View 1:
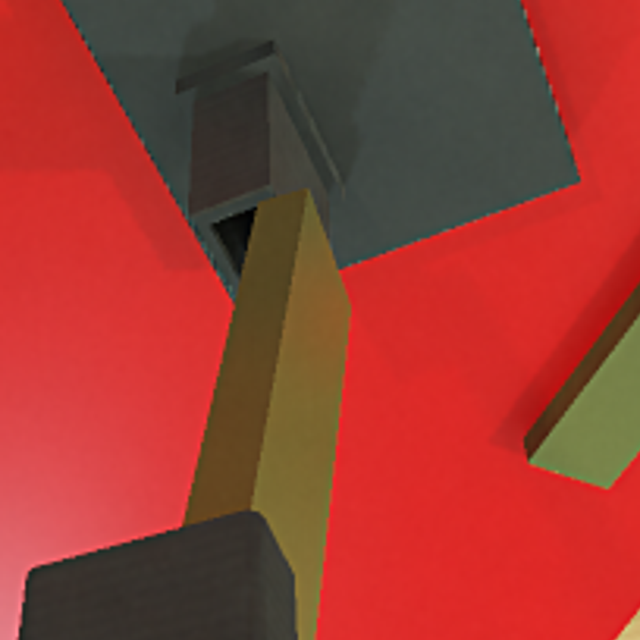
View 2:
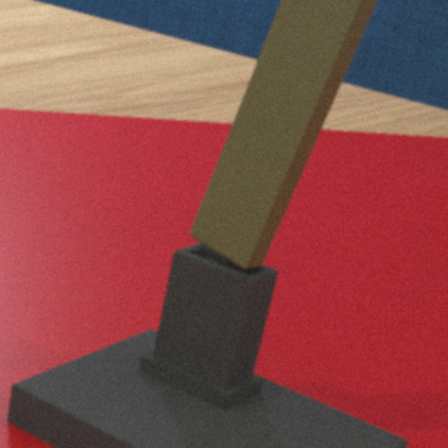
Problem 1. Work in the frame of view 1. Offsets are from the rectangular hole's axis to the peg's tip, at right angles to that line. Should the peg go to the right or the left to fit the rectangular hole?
It should go to the left.
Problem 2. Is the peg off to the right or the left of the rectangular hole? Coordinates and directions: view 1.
It's off to the right.
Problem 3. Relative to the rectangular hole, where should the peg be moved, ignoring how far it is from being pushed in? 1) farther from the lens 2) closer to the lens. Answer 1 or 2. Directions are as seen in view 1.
1
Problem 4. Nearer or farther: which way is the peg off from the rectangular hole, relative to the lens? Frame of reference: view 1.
Nearer
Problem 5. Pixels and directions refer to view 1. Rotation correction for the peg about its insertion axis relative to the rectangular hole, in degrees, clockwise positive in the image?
-3.9
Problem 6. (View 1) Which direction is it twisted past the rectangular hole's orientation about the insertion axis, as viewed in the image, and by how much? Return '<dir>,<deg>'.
clockwise,3.9
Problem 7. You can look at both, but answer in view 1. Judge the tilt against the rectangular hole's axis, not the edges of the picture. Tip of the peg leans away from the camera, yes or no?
Yes
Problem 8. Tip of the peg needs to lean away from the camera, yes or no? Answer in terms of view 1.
No
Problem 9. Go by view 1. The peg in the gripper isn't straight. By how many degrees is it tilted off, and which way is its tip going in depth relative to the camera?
7.1°, tip away from the camera
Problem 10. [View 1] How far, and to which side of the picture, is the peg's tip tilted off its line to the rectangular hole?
6.1° to the right
